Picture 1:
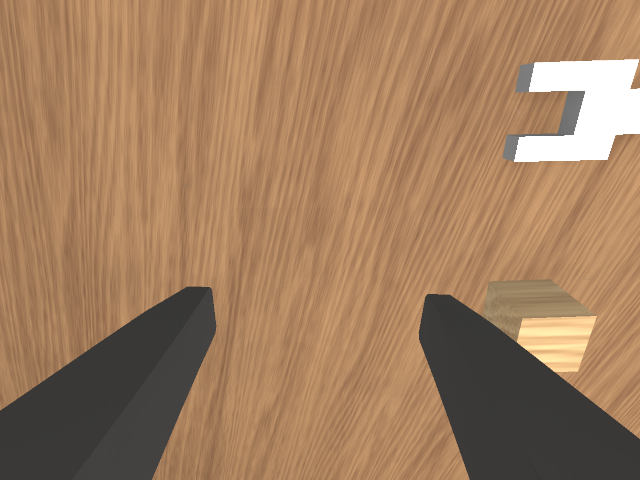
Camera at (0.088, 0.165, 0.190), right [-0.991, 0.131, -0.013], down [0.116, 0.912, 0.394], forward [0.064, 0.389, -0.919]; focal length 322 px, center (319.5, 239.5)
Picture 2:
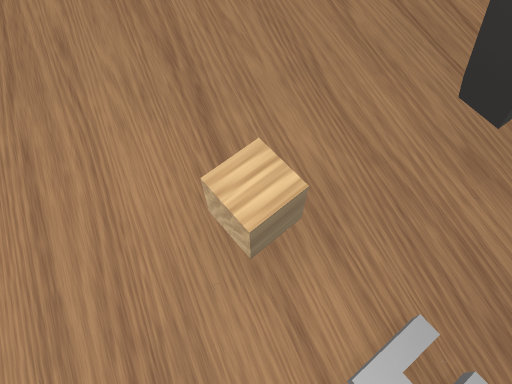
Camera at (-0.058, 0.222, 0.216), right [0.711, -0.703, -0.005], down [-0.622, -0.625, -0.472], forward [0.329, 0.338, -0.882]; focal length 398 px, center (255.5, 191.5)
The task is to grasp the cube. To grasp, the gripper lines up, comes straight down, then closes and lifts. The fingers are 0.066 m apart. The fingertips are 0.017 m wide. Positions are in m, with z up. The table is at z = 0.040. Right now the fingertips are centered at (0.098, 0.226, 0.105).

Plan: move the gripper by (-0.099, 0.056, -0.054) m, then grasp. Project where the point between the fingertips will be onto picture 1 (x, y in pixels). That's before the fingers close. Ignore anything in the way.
(524, 318)

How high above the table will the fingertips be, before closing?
0.011 m

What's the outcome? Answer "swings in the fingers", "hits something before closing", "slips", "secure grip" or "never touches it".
secure grip
